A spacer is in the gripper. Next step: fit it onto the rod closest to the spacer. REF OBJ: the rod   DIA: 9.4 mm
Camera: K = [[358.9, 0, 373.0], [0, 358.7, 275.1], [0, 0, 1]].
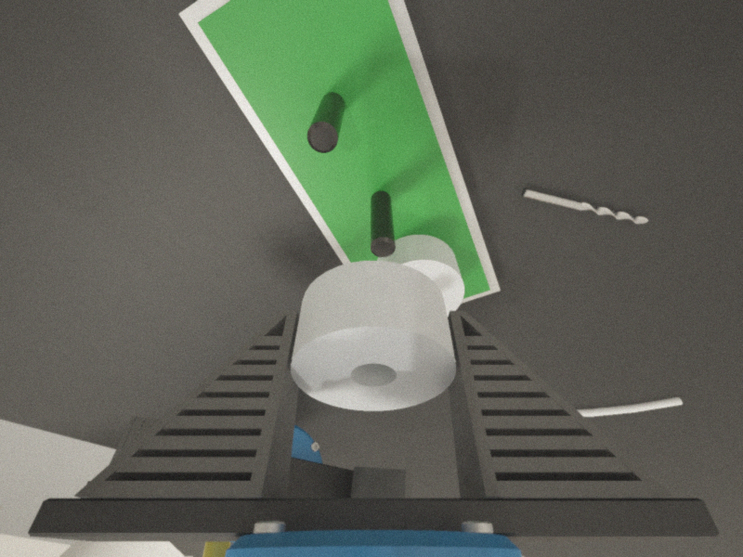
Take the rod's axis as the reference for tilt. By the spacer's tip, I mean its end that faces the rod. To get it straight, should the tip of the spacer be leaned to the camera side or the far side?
Lean it 7° to the far side.

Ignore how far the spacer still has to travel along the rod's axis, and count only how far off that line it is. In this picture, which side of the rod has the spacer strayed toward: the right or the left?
It has strayed toward the left.

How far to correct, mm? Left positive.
-4 mm

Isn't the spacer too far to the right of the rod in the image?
No
